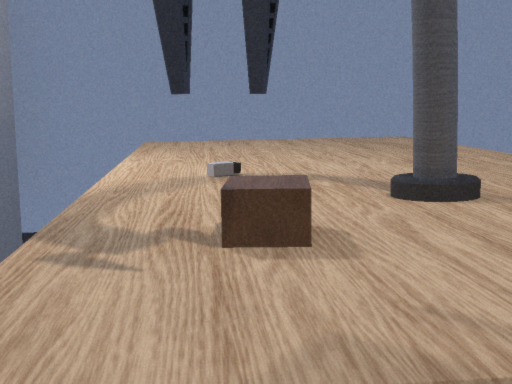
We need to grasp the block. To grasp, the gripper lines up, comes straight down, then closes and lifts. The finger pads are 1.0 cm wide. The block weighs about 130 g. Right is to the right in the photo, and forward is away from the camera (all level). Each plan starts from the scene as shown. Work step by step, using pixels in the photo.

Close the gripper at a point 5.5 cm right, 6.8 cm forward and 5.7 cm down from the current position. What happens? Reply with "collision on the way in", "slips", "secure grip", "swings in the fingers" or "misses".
Open fingertips: (280, 182) and (332, 172)
Their height above the table: 4.7 cm
Way in: clear.
Between the pads: nothing. They close 0.6 cm short of it.
Answer: misses

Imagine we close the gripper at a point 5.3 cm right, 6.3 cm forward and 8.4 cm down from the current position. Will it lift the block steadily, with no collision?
Open fingertips: (278, 223) and (330, 209)
Their height above the table: 2.1 cm
Way in: clear.
The fingers overlap it by 2.0 cm from their tips.
They meet a corner or a slope.
That's too steep for friction to hold.
Answer: No.

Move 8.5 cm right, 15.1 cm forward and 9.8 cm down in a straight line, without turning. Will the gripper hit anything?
Path of the gripper's tip: (221, 94) to (337, 214)
Height above the table: 10.4 cm to 0.7 cm
After 13.0 cm, a finger hits the block at (271, 186).
Answer: Yes
